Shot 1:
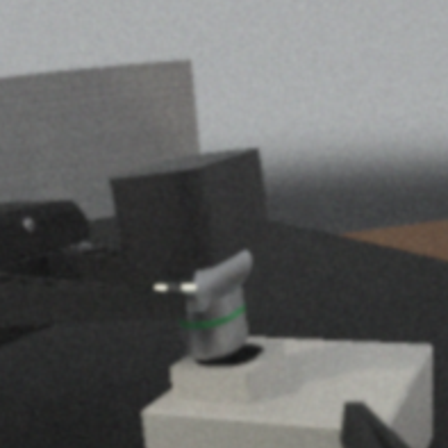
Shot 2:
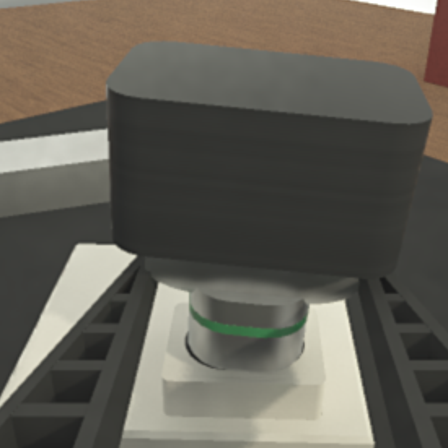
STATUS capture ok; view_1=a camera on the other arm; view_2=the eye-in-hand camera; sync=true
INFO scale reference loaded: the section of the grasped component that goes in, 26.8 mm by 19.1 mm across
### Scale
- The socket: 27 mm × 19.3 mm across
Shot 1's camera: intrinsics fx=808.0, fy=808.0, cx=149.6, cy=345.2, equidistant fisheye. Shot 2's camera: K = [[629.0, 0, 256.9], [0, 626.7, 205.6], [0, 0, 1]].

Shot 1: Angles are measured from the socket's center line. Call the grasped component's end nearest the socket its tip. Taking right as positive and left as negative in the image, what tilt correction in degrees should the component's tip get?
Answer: -4°
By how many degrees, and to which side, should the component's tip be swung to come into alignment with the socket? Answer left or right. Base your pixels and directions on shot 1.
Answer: 4 degrees, left
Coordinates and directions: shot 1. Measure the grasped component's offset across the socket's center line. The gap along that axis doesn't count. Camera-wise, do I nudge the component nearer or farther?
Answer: nearer
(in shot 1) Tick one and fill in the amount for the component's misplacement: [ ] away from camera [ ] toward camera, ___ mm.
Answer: Away from camera, 2 mm
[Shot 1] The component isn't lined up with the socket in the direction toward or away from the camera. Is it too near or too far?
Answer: Too far
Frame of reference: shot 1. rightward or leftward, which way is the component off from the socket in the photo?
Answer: leftward
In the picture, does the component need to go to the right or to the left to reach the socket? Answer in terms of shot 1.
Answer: It needs to go to the right.
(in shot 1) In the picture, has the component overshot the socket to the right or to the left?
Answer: It has overshot to the left.
